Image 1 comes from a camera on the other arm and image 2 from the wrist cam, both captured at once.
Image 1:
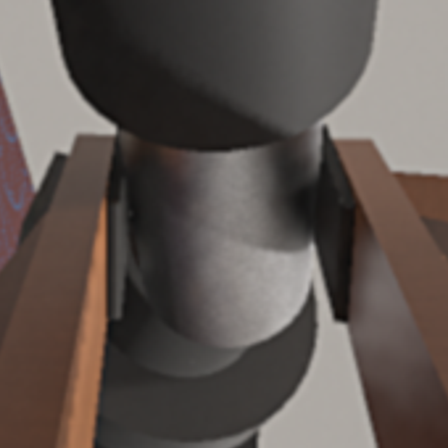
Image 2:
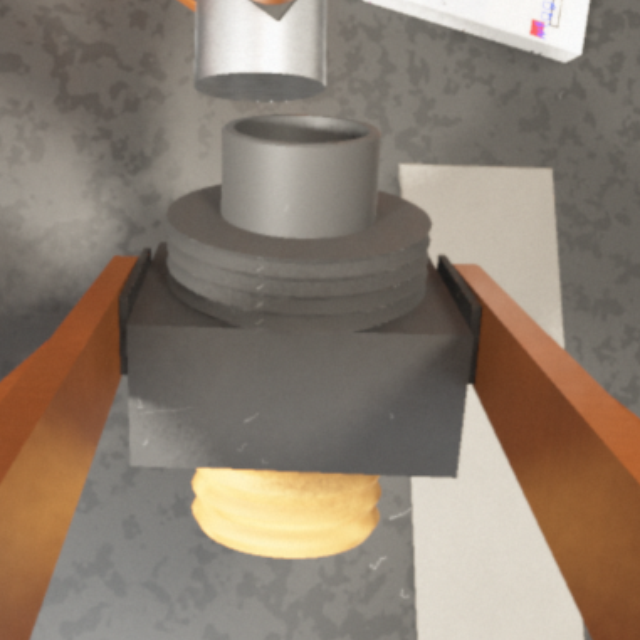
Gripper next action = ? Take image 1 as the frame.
Swing the held workpiece's rear end 21.5° right and 2.5° closer to the camera, pivoting on its leading end. Shift the held workpiece 1.7 mm right and 6.3 mm closer to the camera. Then guide it straight on.
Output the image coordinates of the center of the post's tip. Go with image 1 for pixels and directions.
(225, 269)
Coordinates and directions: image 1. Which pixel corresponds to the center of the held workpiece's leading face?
(209, 243)
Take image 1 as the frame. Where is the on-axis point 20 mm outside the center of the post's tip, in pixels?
(229, 350)
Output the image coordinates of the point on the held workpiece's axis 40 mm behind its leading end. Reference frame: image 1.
(113, 372)
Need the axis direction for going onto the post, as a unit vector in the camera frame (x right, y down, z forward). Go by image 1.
[-0.07, -0.58, -0.81]
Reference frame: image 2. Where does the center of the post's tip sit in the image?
(259, 87)
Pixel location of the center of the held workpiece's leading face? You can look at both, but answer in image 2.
(301, 128)
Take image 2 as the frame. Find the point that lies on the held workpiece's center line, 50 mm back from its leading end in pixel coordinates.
(288, 436)
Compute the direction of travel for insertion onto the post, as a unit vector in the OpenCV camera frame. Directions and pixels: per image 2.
[0.02, -1.00, 0.08]
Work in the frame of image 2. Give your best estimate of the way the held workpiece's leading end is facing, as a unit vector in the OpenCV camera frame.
[0.02, -0.96, -0.29]
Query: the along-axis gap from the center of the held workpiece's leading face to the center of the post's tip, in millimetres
5.1 mm
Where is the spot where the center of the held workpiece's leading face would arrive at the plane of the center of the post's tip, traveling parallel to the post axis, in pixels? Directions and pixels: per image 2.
(302, 92)
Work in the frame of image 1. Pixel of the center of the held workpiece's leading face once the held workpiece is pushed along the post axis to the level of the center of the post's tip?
(207, 220)
